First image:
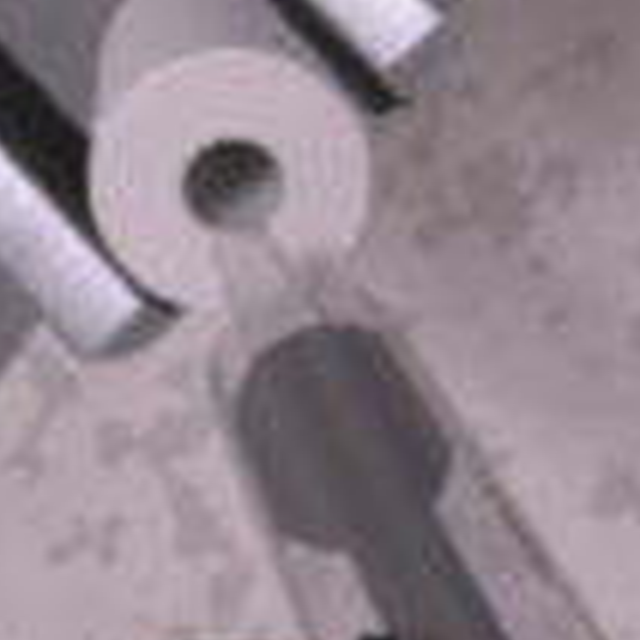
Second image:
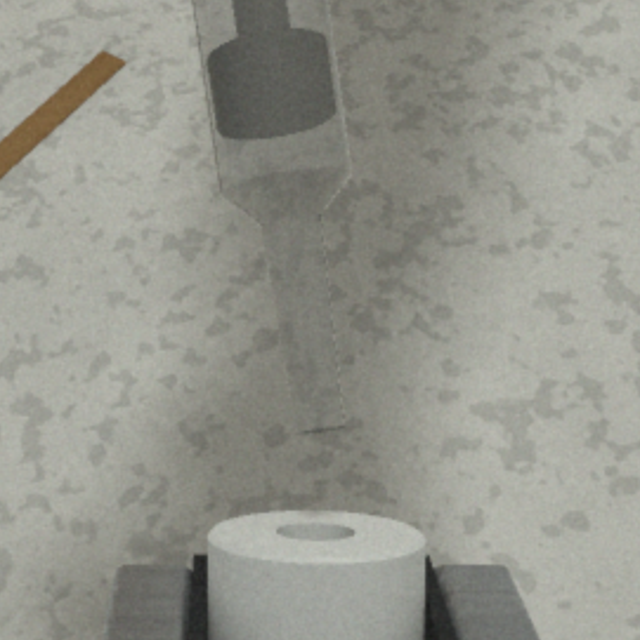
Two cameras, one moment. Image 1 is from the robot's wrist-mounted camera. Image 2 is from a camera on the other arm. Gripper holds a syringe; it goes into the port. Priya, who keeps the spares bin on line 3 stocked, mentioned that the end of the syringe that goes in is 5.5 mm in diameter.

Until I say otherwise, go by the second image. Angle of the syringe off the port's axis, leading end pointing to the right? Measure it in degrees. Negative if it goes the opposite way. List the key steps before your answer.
Leading end at [320, 430]
30 mm back along its center line: [272, 92]
If it were straight, that would be at [324, 84]
The difference has a component of 52.1 px to the left
At about 11.57 px/mm, that's 52.1 / 11.57 = 4.5 mm
Its back end leans asin(4.5 / 30) = 9° that way, so its leading end points to the right
=> 9
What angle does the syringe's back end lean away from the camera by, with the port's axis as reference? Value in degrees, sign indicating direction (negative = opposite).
2
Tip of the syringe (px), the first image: [244, 253]
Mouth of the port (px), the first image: [233, 187]
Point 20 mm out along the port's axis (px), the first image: [242, 307]
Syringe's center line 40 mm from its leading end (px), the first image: [380, 512]
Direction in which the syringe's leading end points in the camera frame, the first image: [-0.24, -0.33, 0.92]
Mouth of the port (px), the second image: [315, 531]
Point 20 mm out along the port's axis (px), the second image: [317, 306]
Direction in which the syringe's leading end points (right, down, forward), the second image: [0.15, 0.99, 0.06]
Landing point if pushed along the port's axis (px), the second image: [319, 528]
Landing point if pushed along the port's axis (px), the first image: [240, 202]
